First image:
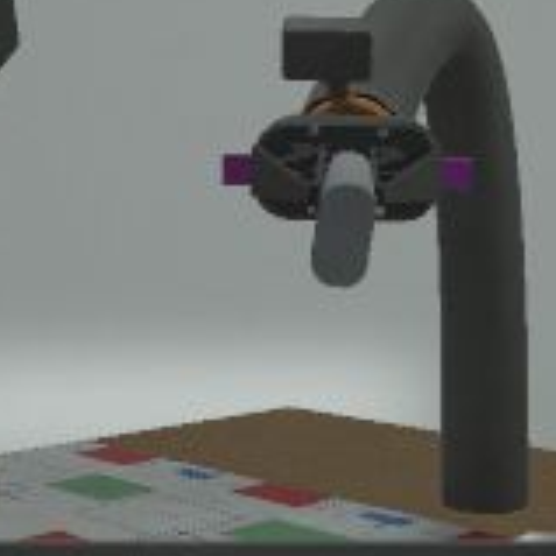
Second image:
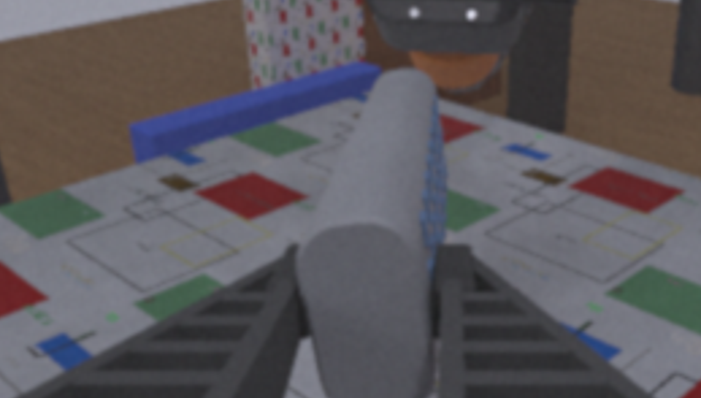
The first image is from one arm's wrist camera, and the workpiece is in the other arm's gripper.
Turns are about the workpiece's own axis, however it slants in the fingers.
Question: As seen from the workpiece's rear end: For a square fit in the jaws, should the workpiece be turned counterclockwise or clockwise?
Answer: Clockwise
